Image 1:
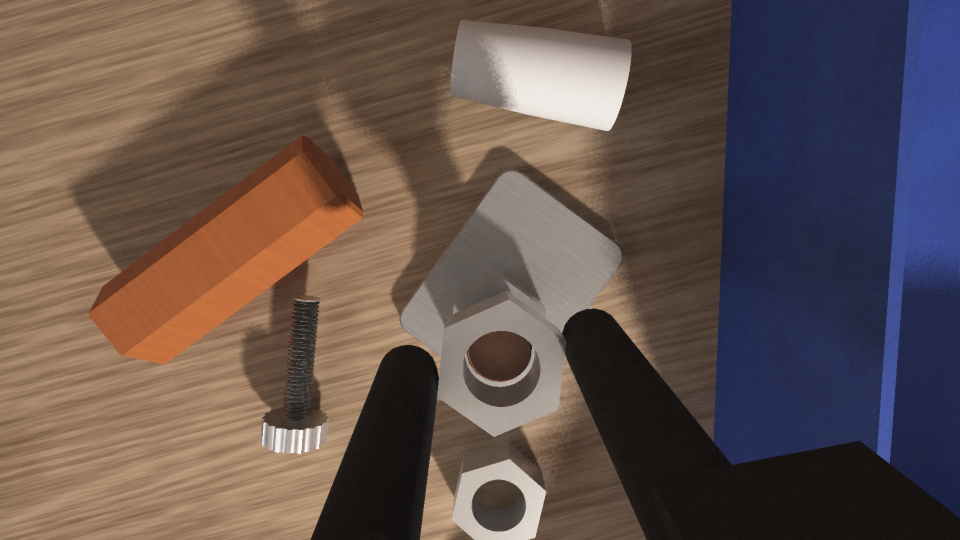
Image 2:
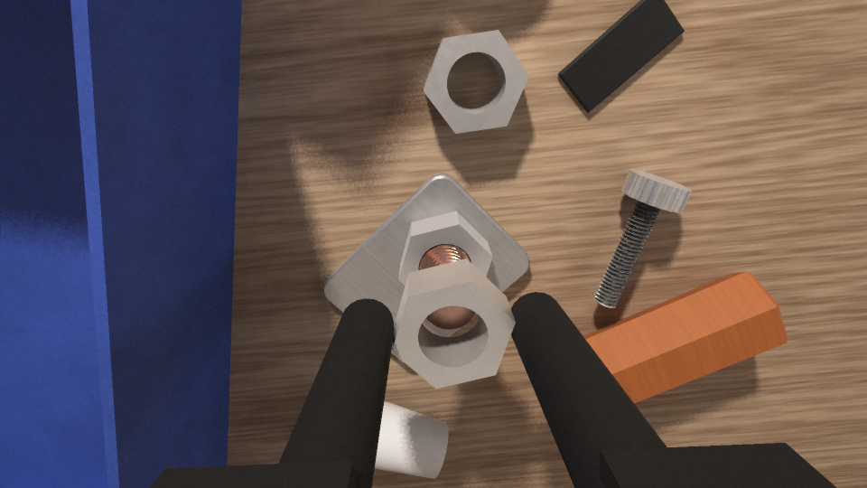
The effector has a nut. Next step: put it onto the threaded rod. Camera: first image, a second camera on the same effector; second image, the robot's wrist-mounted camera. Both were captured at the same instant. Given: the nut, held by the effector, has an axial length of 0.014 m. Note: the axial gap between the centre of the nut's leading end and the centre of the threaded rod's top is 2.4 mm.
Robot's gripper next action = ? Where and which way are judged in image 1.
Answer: It's lined up and straight, so slide it straight on.
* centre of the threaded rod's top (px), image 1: [499, 350]
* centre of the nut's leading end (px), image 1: [499, 352]
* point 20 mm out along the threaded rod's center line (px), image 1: [502, 374]
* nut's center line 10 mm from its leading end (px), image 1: [500, 364]
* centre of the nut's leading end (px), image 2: [449, 309]
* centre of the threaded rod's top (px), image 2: [449, 304]
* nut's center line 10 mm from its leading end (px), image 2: [452, 329]
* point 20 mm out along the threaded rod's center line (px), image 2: [454, 346]
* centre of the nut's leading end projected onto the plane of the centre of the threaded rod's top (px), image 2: [449, 305]
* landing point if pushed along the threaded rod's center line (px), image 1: [499, 350]
